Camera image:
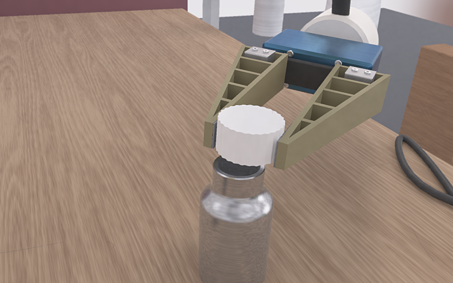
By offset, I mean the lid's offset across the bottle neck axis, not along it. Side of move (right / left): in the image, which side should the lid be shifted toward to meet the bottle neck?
Left
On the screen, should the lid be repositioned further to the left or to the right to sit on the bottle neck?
It should be repositioned further to the left.
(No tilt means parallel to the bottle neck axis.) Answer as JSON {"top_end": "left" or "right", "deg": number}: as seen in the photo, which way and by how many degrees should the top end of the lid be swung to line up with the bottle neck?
{"top_end": "left", "deg": 2}
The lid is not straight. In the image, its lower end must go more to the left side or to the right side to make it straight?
right
